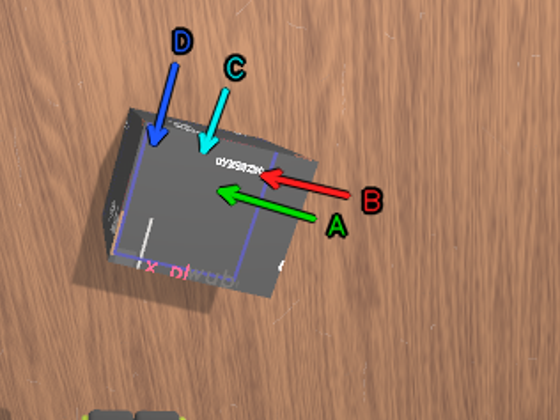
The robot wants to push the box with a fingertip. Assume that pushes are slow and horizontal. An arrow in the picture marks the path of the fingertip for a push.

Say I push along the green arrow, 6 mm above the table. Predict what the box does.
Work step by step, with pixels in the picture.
The push goes from [313, 218] to [221, 191].
In the picture, it goes mostly left.
The center of mass is at [193, 193]. Projected to the push's height, it's at [181, 180].
The push's line passes through the center of mass.
Pushing left, through the center of mass, slides it with almost no turn.
Answer: It slides along with almost no turn.
